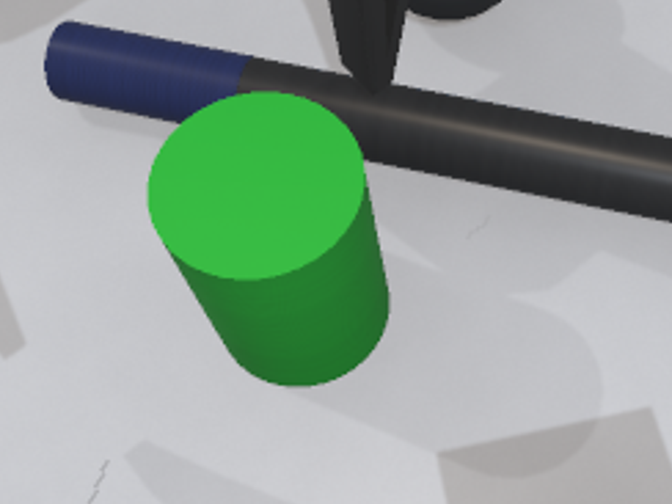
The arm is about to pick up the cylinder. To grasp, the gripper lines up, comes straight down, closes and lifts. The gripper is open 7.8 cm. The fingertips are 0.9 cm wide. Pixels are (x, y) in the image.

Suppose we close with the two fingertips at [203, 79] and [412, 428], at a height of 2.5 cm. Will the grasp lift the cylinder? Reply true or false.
true
